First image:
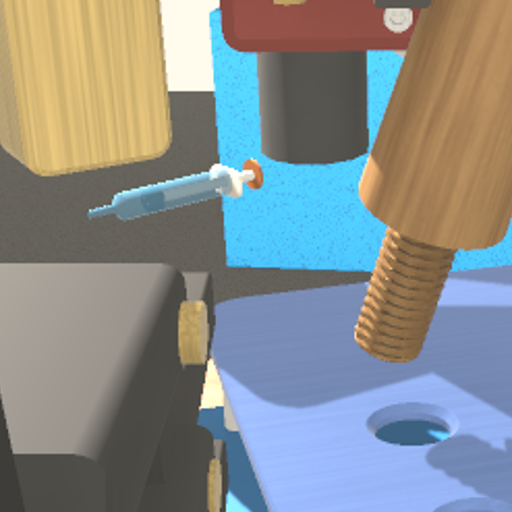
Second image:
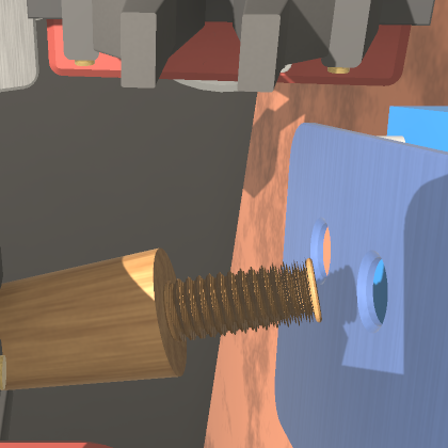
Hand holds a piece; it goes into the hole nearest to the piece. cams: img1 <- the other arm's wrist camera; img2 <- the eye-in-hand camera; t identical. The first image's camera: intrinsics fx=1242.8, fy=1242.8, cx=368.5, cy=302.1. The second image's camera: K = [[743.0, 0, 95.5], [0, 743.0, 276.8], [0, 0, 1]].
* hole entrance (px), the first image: (412, 423)
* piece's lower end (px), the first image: (386, 342)
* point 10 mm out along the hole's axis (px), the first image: (411, 357)
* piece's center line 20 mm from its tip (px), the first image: (428, 220)
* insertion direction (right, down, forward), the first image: [0.03, 0.93, 0.38]
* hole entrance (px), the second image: (371, 291)
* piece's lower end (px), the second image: (316, 289)
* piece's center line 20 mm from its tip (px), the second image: (183, 309)
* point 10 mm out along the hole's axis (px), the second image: (306, 291)
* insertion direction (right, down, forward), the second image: [1.00, 0.00, 0.00]
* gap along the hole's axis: 10.1 mm
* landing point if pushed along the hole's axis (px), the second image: (386, 289)
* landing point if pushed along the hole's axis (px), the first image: (388, 408)

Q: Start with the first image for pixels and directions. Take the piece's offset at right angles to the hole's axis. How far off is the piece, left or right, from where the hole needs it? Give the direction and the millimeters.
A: 3.4 mm left

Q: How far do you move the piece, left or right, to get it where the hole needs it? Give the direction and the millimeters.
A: 3.4 mm right

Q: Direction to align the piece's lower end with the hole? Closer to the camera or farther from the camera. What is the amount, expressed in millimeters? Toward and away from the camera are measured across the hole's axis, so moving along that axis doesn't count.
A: 4.7 mm closer

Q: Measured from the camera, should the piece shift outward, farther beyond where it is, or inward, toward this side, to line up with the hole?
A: Inward

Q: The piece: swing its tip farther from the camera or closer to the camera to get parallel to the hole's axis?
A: closer

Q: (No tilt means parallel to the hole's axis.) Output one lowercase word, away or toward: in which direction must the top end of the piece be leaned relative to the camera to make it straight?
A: away

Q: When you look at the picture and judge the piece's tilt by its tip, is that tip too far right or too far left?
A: The tip is too far left.

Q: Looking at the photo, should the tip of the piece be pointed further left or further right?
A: It should be pointed further right.

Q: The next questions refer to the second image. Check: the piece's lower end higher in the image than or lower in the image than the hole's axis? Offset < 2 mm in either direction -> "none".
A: none

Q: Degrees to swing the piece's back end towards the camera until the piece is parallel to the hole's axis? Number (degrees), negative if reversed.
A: 18

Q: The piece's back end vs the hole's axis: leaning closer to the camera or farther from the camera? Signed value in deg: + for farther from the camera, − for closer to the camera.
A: 18
